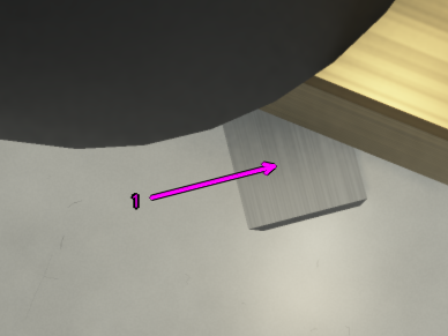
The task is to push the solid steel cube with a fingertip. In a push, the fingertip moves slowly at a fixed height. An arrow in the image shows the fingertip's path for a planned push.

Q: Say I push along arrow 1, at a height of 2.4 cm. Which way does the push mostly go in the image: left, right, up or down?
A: right

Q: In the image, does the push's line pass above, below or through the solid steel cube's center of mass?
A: Through it

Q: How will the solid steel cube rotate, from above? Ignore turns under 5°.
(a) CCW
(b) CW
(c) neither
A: c
